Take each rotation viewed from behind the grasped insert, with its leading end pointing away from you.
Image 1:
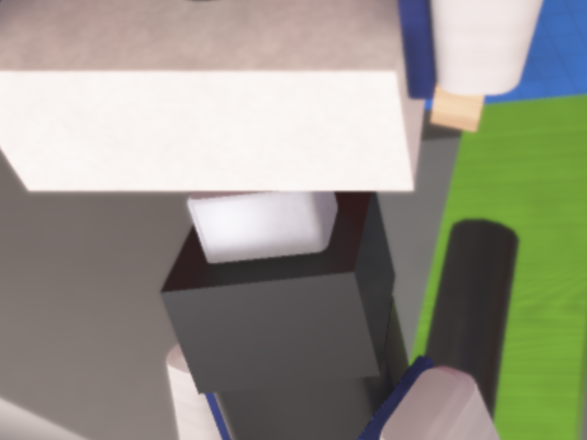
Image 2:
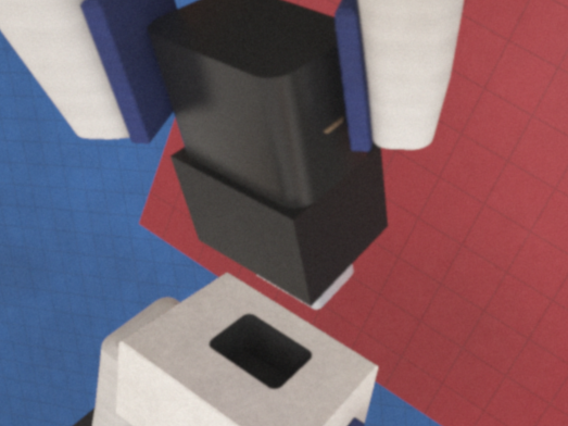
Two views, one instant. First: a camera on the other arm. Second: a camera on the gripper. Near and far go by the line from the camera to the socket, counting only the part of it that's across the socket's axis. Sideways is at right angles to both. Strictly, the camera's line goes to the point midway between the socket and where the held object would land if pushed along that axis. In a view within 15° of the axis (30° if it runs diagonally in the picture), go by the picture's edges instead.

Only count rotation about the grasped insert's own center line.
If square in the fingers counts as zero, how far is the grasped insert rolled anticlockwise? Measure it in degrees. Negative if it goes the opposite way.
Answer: -29
